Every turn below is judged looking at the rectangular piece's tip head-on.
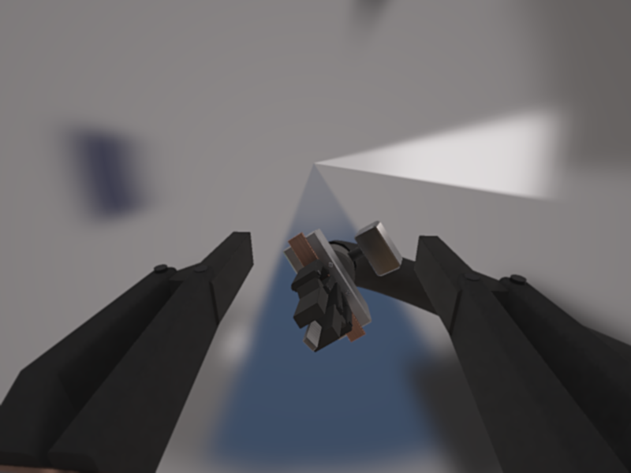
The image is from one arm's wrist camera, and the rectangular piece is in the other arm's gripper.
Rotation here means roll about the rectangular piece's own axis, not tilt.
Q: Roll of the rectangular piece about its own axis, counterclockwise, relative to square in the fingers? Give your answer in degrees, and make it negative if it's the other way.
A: 14
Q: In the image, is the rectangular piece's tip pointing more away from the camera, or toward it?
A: Toward
